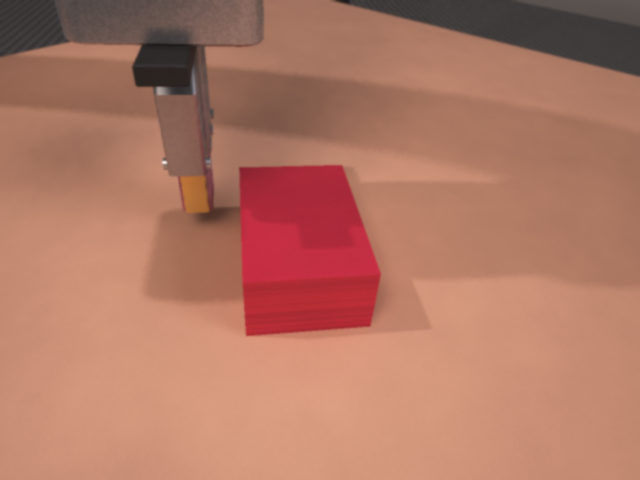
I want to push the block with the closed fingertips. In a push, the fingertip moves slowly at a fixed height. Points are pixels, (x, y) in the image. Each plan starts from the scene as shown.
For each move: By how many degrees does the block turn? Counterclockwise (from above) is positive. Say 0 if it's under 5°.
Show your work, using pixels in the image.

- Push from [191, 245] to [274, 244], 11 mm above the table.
Center of mass: [299, 240]
Looking along the push, its line passes 1 mm left of the center of mass.
That leaves almost no lever to turn it.
Answer: 0

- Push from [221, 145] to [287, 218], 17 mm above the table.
Center of mass: [299, 240]
The line of the push goes through the center of mass.
That leaves almost no lever to turn it.
Answer: 0

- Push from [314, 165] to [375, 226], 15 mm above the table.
Center of mass: [299, 240]
Looking along the push, its line passes 31 mm left of the center of mass.
Pushing on the left turns it clockwise.
Answer: -42

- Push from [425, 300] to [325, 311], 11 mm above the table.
Center of mass: [299, 240]
Looking along the push, its line passes 35 mm left of the center of mass.
Pushing on the left turns it clockwise.
Answer: -24

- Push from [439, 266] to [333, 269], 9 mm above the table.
Center of mass: [299, 240]
Looking along the push, its line passes 13 mm left of the center of mass.
Pushing on the left turns it clockwise.
Answer: -9

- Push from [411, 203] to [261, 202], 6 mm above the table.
Center of mass: [299, 240]
Looking along the push, its line passes 36 mm right of the center of mass.
Pushing on the right turns it counterclockwise.
Answer: 45
